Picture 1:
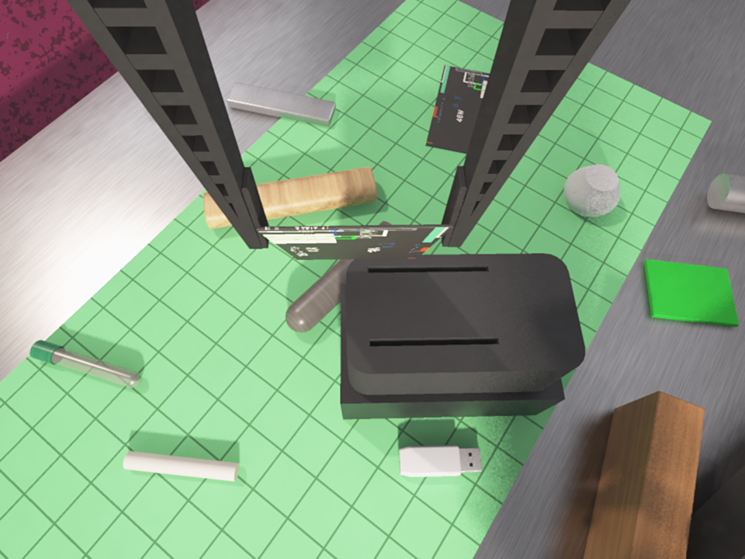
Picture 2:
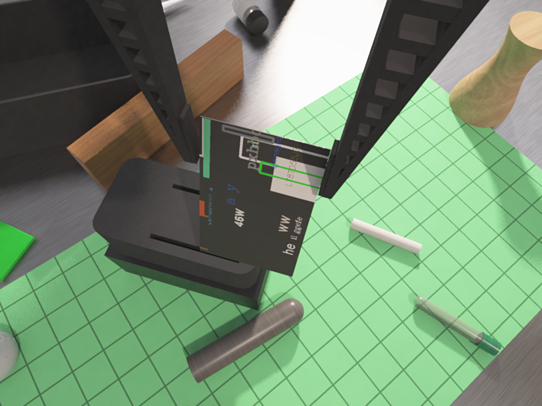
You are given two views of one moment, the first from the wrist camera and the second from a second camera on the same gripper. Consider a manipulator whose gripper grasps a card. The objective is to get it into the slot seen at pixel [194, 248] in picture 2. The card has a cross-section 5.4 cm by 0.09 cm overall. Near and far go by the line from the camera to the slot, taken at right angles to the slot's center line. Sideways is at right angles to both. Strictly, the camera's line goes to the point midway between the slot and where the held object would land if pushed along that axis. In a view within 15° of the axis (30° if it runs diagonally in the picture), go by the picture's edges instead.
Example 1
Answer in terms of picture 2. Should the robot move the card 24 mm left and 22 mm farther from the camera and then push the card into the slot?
Not yet. Tilt the card's tail end 14° left and 17° closer to the camera, pivoting on its tip. Then make that move, and slide it straight in.
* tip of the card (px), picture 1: (357, 258)
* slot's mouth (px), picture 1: (428, 269)
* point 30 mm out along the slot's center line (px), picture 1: (437, 236)
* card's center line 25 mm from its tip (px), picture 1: (356, 252)
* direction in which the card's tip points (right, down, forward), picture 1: [-0.02, 0.06, 1.00]
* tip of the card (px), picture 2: (245, 263)
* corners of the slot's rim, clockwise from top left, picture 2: (150, 233), (240, 258), (238, 263), (148, 237)
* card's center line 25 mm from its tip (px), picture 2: (249, 233)
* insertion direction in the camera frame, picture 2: [-0.02, 0.43, 0.90]
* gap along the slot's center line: 7 mm
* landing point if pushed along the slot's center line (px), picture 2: (246, 266)
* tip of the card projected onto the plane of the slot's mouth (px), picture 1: (357, 265)
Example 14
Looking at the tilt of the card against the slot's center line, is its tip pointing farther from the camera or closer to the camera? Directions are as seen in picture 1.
farther
